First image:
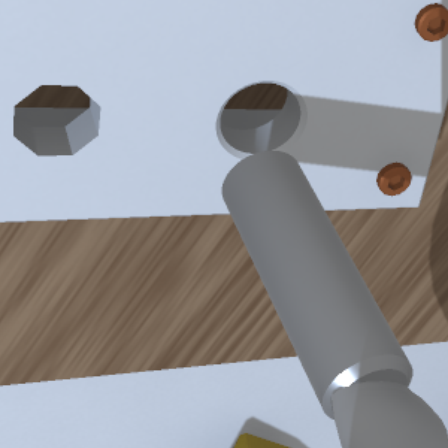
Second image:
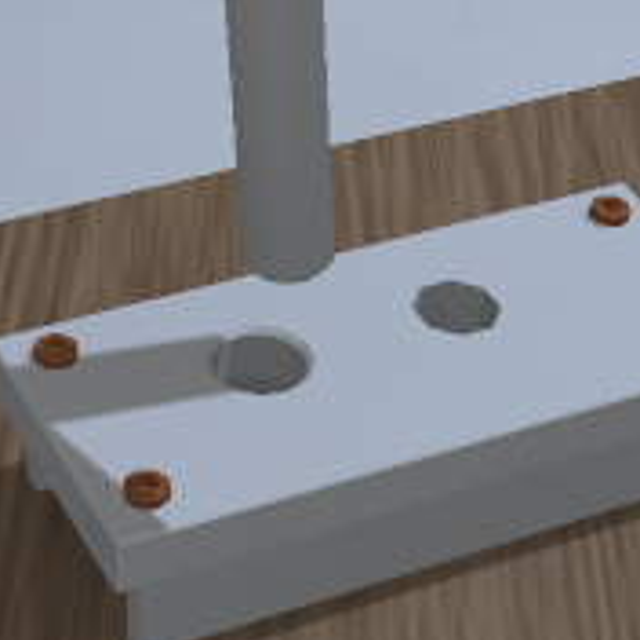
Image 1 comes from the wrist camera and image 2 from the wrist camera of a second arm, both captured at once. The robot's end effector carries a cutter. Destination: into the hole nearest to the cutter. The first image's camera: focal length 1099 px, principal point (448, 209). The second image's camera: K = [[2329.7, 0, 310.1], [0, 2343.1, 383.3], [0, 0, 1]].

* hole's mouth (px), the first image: (262, 121)
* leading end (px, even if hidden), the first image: (259, 178)
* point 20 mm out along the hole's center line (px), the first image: (310, 215)
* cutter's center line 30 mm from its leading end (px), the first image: (358, 369)
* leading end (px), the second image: (289, 263)
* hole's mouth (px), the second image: (259, 359)
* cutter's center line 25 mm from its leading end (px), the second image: (276, 46)
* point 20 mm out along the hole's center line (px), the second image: (270, 202)
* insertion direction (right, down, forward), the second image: [-0.07, 0.78, 0.63]
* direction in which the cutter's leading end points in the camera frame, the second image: [0.04, 0.81, 0.59]
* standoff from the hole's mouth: 11 mm
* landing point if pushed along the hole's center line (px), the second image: (283, 347)
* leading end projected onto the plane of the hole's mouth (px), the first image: (235, 128)

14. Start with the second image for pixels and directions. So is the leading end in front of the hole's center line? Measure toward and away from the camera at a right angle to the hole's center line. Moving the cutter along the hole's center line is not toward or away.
no

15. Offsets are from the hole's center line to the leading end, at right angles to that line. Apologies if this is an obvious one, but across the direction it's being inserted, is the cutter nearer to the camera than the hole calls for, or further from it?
further

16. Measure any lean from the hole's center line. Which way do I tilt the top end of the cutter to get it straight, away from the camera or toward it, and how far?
Toward the camera, 3 degrees

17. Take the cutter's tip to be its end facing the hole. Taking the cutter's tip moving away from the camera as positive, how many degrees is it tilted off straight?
-3°

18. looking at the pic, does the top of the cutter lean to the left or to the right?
left

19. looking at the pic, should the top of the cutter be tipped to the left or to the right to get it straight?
right
